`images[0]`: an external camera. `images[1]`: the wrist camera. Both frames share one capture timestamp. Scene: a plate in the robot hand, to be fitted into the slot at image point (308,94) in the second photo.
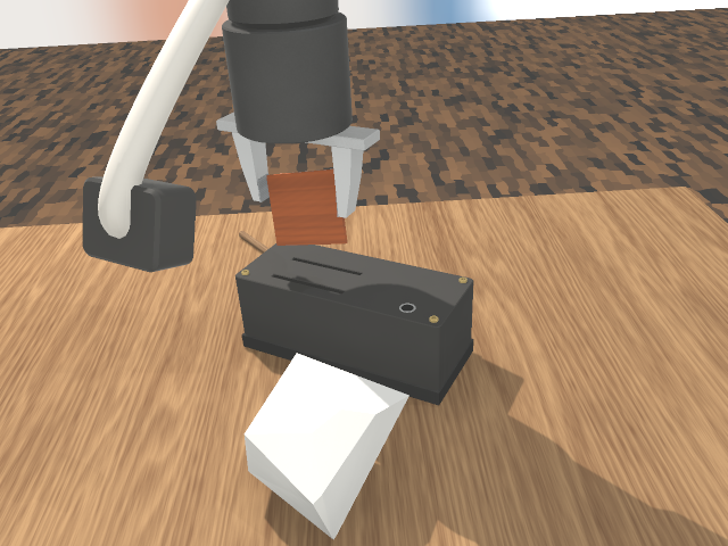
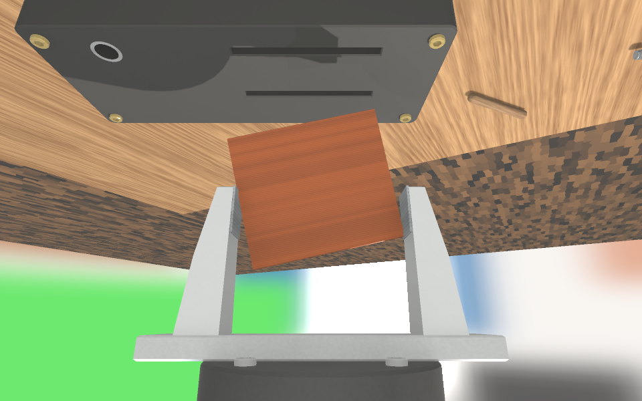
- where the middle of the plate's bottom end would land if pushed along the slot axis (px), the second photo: (302, 65)
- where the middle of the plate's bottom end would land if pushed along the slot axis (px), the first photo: (314, 278)

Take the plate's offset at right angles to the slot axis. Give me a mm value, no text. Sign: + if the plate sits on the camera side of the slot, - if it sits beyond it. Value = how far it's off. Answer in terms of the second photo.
16.1
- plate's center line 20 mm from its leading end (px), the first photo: (306, 210)

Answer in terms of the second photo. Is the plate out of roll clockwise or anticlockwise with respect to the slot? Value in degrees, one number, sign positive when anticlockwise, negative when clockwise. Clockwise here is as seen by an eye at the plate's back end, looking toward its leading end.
0
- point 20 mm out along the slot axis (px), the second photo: (307, 140)

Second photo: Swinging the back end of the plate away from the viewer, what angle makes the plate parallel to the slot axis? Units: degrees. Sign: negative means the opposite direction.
-13

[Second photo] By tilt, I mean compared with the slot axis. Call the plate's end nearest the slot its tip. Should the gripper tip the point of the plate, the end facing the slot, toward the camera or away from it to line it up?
Away from it
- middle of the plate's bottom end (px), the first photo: (311, 244)
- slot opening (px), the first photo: (326, 265)
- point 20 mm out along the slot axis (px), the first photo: (323, 237)
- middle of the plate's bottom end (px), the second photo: (301, 124)
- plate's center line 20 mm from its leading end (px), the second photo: (314, 184)

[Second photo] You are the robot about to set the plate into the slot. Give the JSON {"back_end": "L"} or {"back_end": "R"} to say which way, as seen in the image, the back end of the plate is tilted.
{"back_end": "R"}
